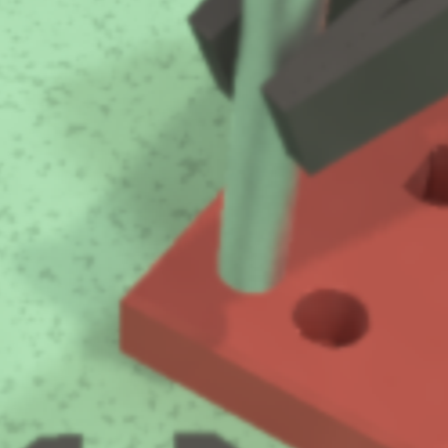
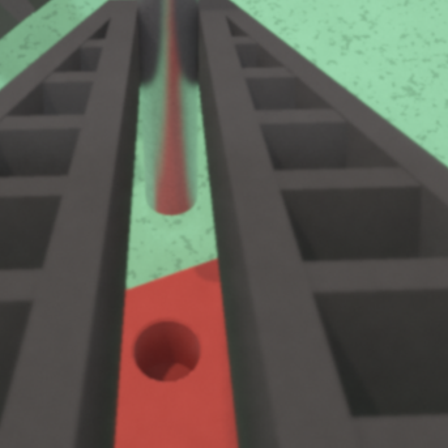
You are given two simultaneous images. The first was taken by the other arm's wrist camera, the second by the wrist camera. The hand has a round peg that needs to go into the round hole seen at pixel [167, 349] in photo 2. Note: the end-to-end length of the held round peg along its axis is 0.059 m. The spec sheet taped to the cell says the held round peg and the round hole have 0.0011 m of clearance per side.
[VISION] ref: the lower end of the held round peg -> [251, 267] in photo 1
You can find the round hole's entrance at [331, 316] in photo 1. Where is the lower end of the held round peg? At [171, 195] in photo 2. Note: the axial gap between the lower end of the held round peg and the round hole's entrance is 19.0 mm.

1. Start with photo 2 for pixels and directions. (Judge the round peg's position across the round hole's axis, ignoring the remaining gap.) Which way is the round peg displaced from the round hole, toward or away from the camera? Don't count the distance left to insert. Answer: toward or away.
away
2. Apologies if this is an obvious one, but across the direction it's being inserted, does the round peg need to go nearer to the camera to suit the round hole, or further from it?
nearer
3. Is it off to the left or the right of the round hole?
right
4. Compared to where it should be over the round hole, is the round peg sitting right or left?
right
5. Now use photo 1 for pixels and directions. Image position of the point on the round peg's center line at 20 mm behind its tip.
[266, 152]
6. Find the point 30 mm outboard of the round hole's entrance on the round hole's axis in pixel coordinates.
[363, 163]
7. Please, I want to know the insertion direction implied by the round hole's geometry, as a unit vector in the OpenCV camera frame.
[-0.03, 0.59, 0.81]
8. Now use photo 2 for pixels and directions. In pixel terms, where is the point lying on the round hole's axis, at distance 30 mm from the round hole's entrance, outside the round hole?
[163, 224]
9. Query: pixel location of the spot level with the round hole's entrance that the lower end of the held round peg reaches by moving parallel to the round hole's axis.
[172, 269]
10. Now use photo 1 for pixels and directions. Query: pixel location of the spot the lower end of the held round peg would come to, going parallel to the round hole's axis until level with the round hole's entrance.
[240, 358]
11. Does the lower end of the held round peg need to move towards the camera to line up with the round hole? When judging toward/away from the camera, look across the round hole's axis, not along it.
no
